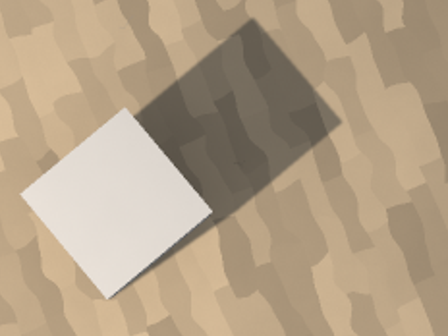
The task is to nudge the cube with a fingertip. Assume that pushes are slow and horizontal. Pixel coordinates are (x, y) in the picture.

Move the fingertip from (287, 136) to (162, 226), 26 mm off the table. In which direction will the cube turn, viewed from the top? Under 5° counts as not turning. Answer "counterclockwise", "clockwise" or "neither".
clockwise
